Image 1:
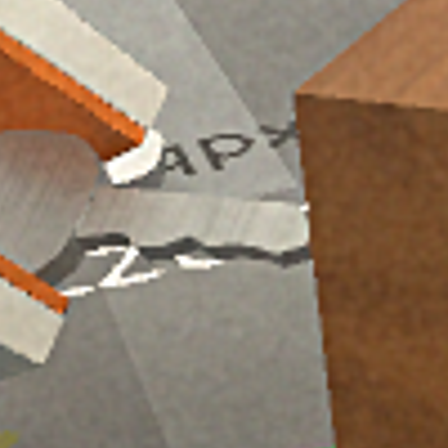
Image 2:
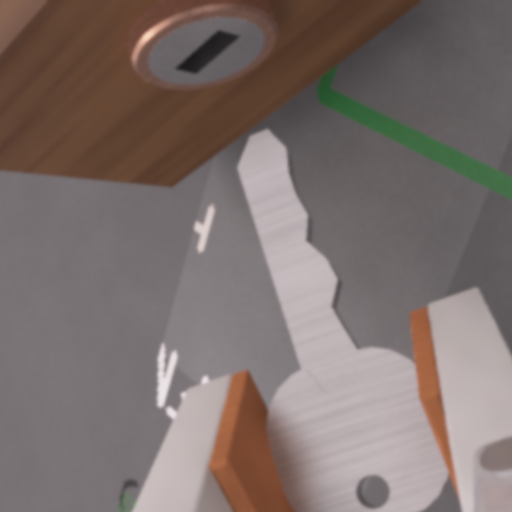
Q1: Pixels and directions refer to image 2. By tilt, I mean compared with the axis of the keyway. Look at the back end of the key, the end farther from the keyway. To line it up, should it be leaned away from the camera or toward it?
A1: Toward it
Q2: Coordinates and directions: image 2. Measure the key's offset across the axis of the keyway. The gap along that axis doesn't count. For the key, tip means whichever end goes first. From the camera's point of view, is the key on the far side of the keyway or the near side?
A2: The far side
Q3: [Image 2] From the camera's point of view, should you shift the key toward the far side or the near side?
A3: The near side
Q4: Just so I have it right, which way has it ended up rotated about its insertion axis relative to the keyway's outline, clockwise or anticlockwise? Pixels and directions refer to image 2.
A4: Clockwise
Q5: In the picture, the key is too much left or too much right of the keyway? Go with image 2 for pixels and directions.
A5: Too much right
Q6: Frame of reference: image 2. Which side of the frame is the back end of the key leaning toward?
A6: Right
